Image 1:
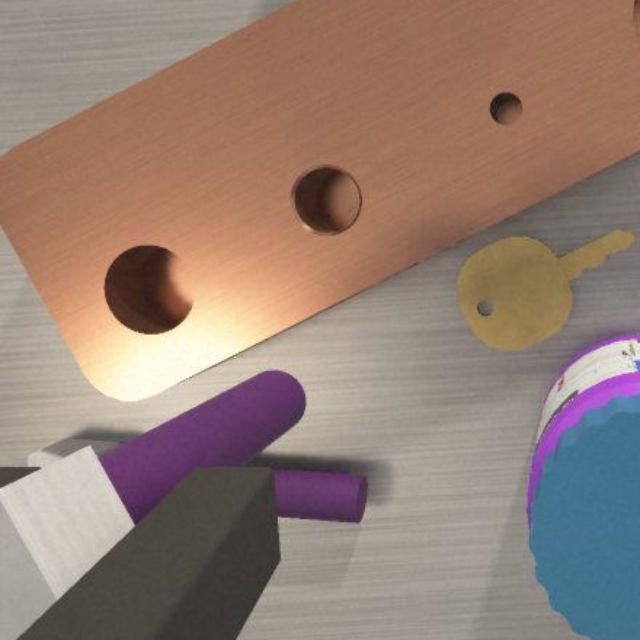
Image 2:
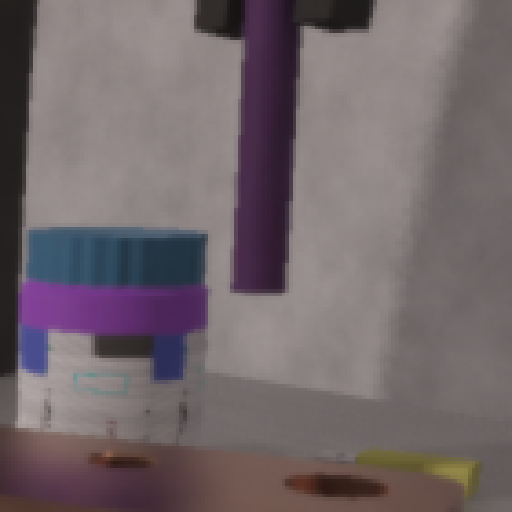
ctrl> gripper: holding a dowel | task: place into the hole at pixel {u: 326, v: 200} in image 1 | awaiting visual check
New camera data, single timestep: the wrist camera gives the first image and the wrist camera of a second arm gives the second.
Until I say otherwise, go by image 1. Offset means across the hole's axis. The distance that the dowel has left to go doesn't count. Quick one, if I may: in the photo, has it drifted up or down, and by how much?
Down, 33.7 mm

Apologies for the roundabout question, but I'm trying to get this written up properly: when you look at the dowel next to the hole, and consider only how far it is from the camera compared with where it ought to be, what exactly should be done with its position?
Move it closer to the camera

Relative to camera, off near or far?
Far

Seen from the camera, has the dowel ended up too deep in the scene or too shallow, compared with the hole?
Too deep
